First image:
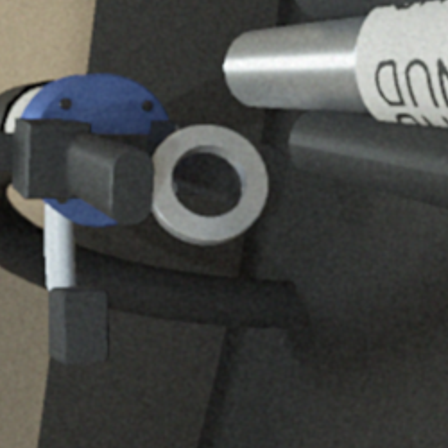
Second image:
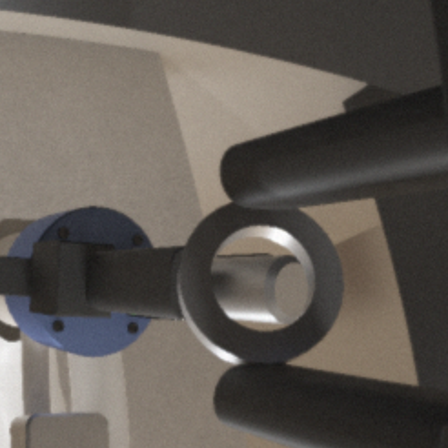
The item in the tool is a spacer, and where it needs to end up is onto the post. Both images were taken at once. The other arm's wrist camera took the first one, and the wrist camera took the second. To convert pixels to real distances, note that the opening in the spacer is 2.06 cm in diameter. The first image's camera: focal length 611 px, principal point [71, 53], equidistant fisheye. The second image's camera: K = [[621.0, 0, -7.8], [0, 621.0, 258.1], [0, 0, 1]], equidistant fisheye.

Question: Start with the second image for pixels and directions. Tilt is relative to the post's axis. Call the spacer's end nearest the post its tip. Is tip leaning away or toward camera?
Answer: away
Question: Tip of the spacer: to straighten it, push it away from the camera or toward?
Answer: Toward
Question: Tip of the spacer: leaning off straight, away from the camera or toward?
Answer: Away
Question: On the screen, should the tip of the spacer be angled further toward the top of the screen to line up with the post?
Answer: Yes
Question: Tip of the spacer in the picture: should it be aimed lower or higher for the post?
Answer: higher
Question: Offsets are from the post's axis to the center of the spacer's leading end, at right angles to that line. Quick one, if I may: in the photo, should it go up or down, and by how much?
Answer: Down, 0.7 mm
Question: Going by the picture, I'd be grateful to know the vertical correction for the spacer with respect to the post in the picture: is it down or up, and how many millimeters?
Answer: Down, 0.7 mm
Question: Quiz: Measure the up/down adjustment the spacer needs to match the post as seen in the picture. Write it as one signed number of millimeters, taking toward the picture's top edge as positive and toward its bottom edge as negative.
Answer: -0.7 mm
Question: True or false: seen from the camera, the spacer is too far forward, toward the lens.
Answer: True
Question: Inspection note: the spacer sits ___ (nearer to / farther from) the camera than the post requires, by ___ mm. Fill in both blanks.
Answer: Nearer to, 29.3 mm
